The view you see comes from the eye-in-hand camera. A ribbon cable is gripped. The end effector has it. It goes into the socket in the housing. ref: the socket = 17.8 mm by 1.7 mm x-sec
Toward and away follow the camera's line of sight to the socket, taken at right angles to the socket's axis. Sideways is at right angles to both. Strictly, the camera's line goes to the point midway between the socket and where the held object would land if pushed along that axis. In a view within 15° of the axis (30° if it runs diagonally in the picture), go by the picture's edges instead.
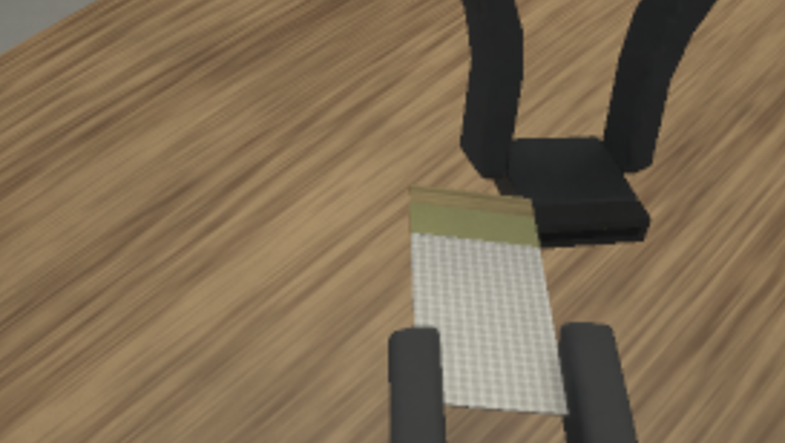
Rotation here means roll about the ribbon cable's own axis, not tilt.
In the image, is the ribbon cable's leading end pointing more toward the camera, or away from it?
Away

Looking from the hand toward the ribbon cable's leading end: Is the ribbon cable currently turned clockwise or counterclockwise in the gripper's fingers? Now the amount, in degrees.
Clockwise, 10°
